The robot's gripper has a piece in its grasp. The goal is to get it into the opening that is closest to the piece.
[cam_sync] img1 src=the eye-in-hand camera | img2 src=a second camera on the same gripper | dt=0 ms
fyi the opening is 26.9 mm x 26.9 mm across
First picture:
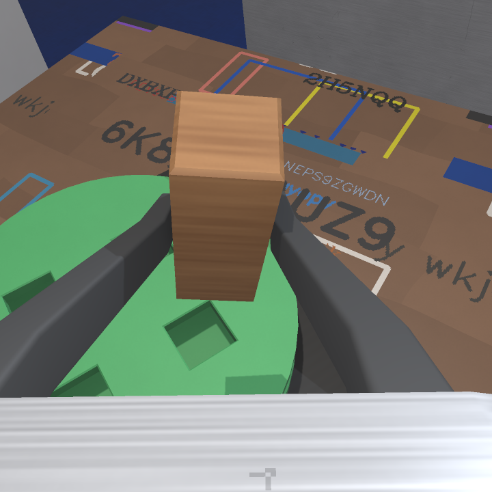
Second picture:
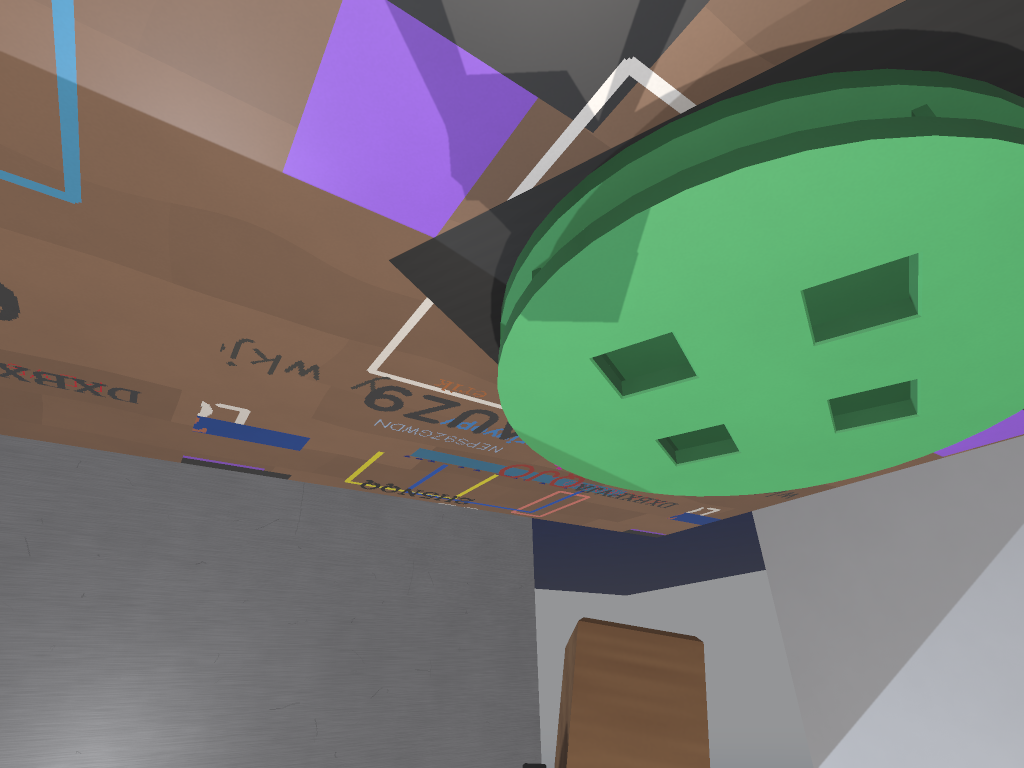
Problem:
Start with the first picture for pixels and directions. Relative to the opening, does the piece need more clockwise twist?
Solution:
No.
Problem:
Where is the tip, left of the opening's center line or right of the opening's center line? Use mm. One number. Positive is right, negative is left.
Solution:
12.4
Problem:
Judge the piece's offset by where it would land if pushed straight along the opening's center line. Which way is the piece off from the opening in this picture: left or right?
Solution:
right
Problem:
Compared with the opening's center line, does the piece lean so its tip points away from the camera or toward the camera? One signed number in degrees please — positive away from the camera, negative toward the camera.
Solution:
4.9
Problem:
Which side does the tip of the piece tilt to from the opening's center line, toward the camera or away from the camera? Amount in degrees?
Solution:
away, 4.9°
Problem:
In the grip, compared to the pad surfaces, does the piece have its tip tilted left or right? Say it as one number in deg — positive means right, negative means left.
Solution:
-7.3
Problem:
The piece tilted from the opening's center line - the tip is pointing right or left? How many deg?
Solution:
left, 6.3°
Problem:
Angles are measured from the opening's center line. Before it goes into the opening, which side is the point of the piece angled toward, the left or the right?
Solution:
It's angled toward the left.
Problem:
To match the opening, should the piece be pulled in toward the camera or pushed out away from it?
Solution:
Pushed out
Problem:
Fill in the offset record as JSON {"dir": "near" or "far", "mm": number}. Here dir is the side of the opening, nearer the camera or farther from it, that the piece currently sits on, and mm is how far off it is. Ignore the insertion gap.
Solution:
{"dir": "near", "mm": 16.1}
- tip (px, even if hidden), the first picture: [216, 267]
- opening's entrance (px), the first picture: [199, 333]
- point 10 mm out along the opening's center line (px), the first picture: [197, 324]
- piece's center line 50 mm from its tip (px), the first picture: [224, 181]
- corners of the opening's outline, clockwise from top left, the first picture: [163, 326], [209, 299], [236, 340], [189, 369]
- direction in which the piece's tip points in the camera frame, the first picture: [-0.10, 0.50, 0.86]
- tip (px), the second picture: [628, 639]
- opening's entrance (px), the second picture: [645, 368]
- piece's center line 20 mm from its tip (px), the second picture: [625, 744]
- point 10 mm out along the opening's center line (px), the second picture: [648, 393]
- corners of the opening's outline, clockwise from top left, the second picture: [591, 359], [672, 333], [697, 377], [622, 397]
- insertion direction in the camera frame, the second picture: [0.03, -0.83, 0.56]
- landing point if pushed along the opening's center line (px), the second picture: [604, 342]
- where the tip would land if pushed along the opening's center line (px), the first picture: [230, 357]
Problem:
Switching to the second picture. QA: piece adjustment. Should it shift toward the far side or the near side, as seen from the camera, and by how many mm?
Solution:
Far side, 16.3 mm
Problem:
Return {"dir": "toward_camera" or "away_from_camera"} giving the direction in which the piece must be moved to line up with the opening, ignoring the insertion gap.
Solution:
{"dir": "away_from_camera"}
